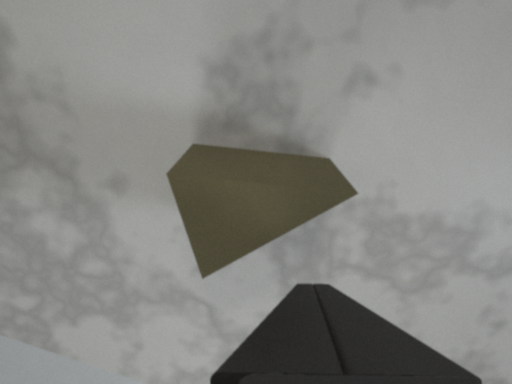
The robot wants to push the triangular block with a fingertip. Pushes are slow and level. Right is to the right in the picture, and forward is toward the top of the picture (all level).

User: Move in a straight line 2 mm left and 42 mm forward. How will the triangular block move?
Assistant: It slides, and turns counterclockwise by about 30° (seen from above).
